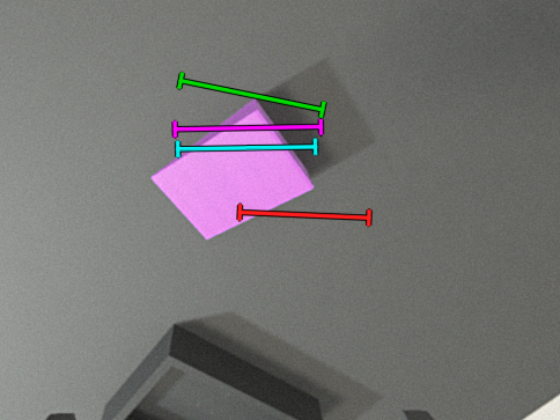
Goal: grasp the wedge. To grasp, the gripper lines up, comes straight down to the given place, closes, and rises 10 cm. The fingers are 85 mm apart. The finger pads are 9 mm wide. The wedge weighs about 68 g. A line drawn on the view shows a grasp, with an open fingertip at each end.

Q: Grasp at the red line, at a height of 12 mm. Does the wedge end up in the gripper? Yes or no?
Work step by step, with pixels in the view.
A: Open fingertips: (239, 212) and (368, 217)
Way in: a finger hits the wedge at (240, 208).
Answer: No
